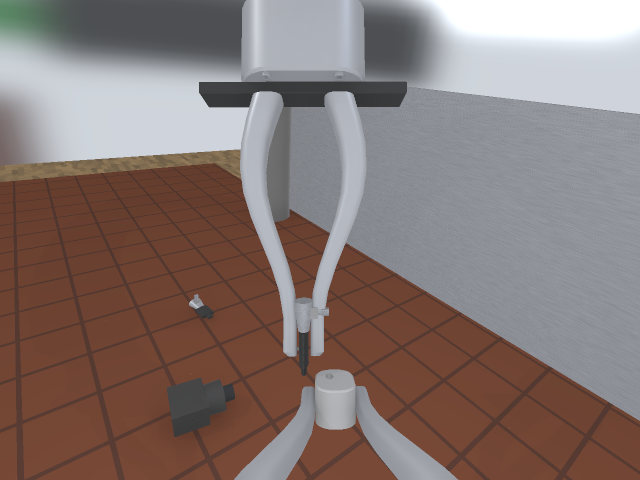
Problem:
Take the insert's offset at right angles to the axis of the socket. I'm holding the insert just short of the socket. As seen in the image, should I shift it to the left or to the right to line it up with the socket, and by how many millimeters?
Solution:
To the right, 12.0 mm
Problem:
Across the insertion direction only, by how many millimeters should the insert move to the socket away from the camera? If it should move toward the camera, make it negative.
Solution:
-3.5 mm
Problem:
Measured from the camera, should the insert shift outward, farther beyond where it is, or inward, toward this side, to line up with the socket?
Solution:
Inward
